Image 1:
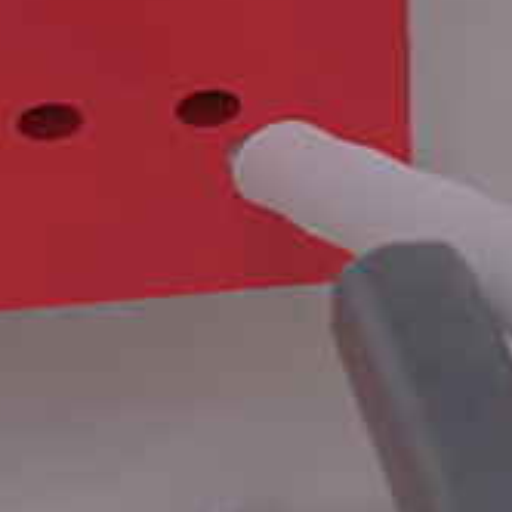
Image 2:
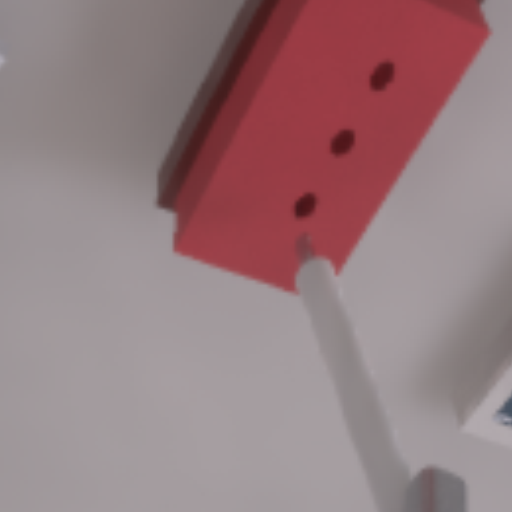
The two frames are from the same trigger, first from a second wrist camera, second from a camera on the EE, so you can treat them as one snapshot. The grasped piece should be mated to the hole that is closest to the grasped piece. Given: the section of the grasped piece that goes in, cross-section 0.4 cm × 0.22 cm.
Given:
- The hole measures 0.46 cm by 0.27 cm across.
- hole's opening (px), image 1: [209, 109]
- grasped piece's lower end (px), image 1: [254, 149]
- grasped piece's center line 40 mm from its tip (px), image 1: [477, 254]
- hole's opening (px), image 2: [305, 206]
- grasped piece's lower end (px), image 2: [301, 243]
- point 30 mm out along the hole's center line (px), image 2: [322, 342]
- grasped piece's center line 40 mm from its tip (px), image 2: [388, 477]
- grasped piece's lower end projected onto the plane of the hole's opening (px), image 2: [298, 213]
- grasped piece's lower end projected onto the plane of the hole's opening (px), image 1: [229, 112]

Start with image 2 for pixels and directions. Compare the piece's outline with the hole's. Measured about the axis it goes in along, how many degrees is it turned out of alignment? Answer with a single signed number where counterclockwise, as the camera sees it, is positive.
+17 degrees

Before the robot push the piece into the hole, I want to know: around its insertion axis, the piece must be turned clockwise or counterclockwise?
Clockwise

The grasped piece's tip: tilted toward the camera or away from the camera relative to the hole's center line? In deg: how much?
toward, 10°

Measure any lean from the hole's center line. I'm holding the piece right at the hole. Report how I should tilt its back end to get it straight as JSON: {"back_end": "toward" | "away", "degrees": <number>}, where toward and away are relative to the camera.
{"back_end": "toward", "degrees": 10}

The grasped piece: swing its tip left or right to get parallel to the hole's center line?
right

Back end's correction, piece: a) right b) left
b

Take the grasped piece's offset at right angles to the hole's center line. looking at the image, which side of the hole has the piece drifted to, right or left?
left

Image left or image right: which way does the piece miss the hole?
Image left

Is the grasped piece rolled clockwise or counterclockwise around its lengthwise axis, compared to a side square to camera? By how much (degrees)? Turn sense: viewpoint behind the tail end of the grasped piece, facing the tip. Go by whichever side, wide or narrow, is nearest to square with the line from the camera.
Can't tell exactly from this view: probably between 55° clockwise and 16° clockwise. A closer look or another angle would help.

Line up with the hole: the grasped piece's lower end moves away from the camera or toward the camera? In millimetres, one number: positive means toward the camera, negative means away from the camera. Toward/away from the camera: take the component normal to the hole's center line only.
1

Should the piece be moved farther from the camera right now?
No
